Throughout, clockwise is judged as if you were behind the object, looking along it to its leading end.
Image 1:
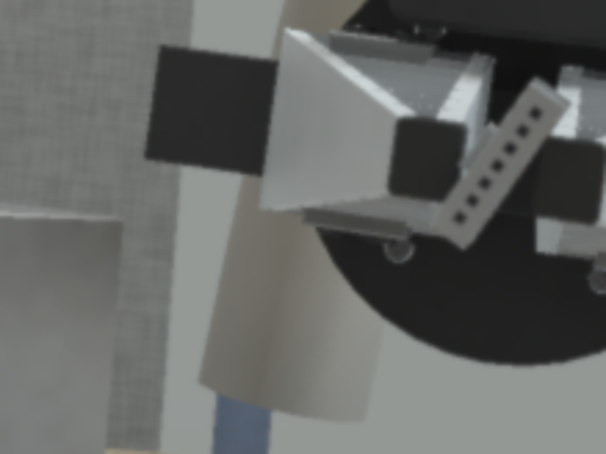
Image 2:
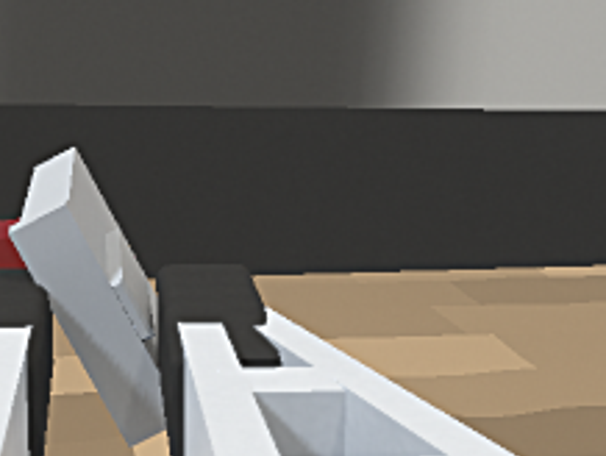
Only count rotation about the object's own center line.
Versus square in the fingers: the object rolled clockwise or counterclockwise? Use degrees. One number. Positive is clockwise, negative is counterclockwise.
-27

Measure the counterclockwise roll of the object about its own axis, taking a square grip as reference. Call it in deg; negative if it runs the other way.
+27
